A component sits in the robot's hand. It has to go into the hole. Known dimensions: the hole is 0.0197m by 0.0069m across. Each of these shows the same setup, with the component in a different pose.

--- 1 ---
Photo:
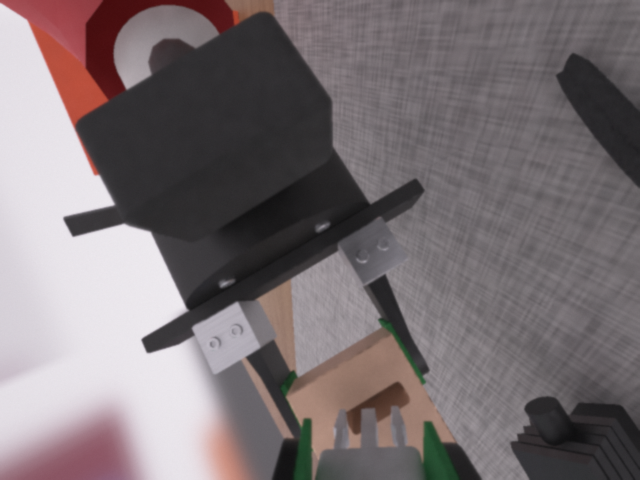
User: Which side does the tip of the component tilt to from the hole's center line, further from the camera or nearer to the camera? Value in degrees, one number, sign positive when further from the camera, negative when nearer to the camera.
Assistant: -9
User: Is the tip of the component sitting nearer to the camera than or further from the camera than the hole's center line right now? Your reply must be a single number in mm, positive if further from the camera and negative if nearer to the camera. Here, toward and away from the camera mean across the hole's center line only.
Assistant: 0
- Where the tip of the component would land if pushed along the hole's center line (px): (368, 411)
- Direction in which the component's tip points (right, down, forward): [0.15, -0.02, 0.99]

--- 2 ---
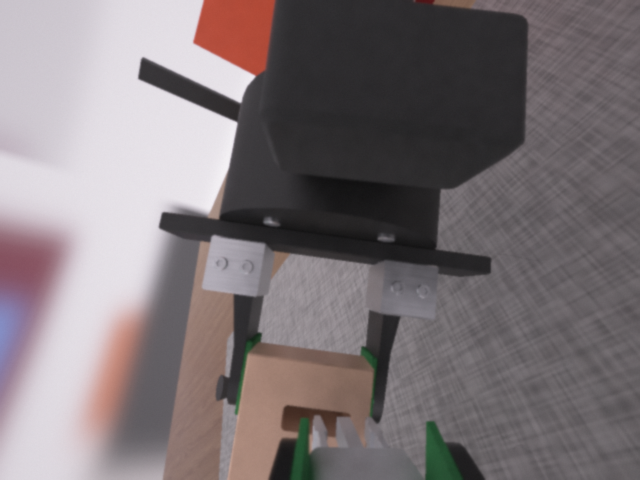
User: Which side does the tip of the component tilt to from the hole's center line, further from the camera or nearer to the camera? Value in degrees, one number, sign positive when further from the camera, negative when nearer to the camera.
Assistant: -3
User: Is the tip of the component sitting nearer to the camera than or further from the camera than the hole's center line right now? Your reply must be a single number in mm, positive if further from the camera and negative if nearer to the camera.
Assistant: 2
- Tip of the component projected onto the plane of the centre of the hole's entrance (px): (342, 425)
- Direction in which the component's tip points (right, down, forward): [-0.12, 0.10, 0.99]

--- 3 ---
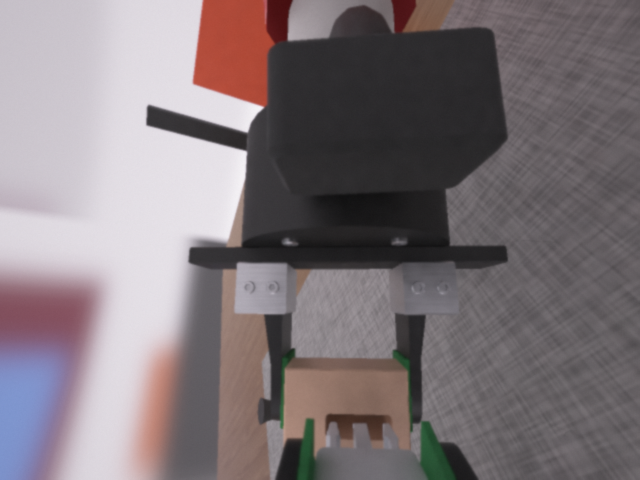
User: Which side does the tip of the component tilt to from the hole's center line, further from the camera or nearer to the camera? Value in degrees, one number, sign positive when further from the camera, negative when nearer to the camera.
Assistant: 0
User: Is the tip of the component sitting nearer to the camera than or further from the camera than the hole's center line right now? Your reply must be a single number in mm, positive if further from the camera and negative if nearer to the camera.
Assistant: 0
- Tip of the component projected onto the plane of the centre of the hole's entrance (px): (358, 427)
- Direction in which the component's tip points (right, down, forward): [0.05, 0.19, 0.98]

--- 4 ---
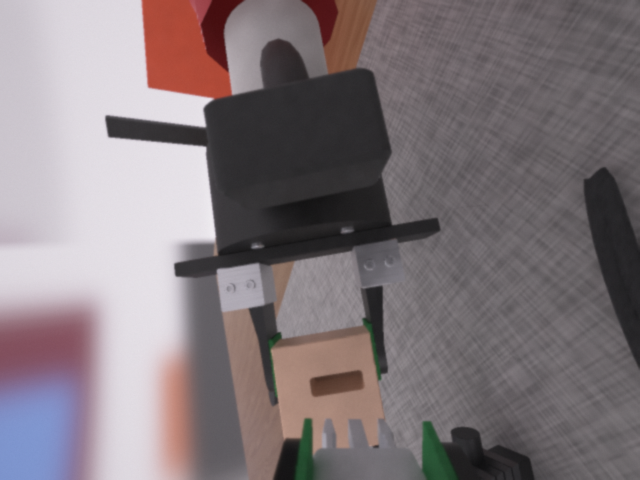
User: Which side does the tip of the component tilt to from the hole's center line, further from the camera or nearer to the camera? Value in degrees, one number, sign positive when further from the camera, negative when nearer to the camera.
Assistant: 0
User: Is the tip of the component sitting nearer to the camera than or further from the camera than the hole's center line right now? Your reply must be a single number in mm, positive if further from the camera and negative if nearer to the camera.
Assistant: 4
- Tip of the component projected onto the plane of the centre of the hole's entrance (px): (349, 394)
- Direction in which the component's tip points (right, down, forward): [0.00, 0.14, 0.99]

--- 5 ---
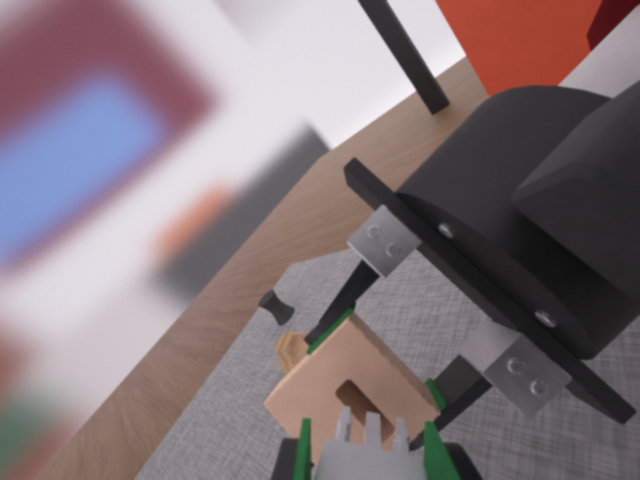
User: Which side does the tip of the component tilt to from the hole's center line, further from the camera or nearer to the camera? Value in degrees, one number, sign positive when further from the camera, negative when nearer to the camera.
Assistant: -3
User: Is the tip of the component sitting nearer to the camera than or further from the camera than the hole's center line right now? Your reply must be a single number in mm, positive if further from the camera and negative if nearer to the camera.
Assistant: 0
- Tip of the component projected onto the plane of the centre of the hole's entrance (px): (372, 413)
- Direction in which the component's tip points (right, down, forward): [0.18, 0.04, 0.98]

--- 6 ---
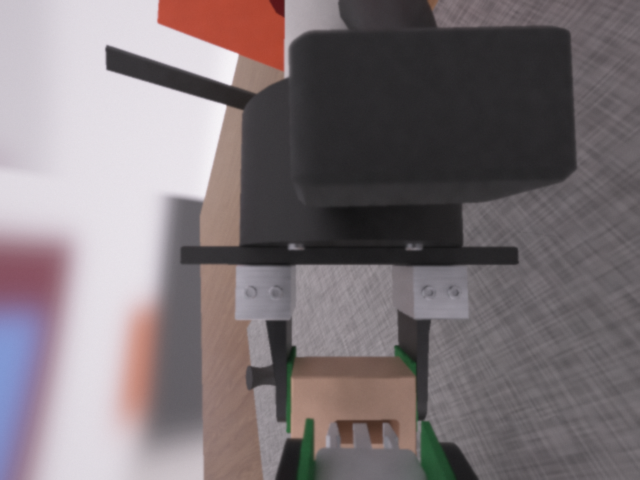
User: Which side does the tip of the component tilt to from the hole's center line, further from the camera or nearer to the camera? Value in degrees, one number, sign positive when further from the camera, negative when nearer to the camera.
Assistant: 8
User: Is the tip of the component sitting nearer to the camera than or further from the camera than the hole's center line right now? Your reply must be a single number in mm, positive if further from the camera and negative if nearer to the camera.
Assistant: -3
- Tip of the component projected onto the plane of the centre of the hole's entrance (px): (357, 424)
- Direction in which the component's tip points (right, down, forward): [0.05, 0.19, 0.98]

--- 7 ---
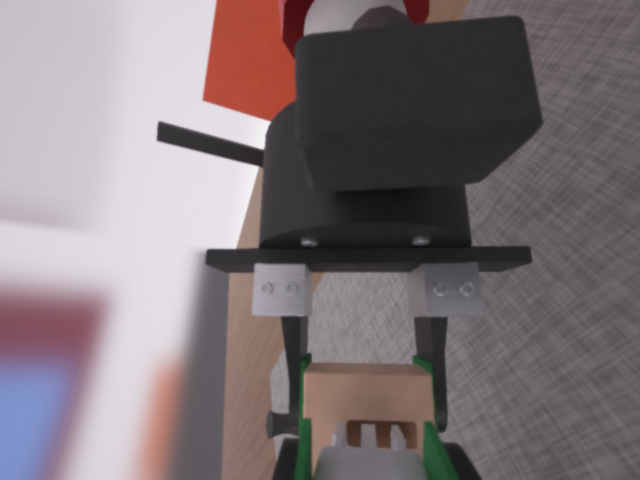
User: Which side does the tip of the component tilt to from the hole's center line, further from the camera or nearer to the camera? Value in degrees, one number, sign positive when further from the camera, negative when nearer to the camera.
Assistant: -1
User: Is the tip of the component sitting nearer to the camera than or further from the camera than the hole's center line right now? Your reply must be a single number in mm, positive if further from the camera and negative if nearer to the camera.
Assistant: -1
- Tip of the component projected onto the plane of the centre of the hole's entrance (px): (367, 433)
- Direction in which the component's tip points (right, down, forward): [0.14, 0.20, 0.97]

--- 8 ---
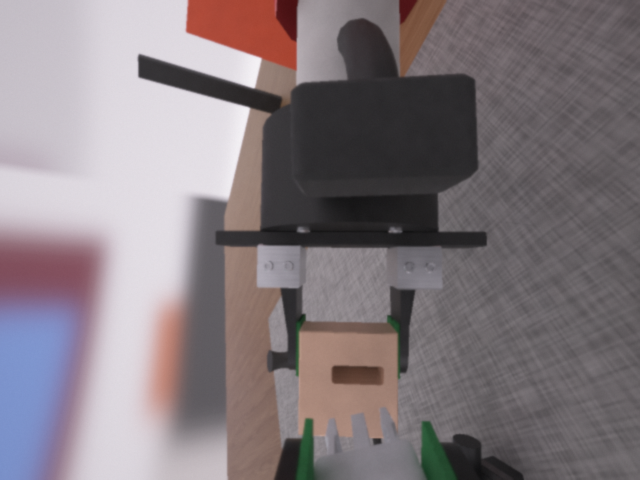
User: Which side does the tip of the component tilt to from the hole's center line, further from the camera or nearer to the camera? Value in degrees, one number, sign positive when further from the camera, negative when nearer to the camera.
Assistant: 0
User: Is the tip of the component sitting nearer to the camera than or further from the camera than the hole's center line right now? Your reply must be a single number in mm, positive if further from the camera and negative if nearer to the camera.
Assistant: 2
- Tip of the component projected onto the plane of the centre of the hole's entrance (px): (353, 381)
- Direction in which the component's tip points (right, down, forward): [0.05, 0.06, 1.00]
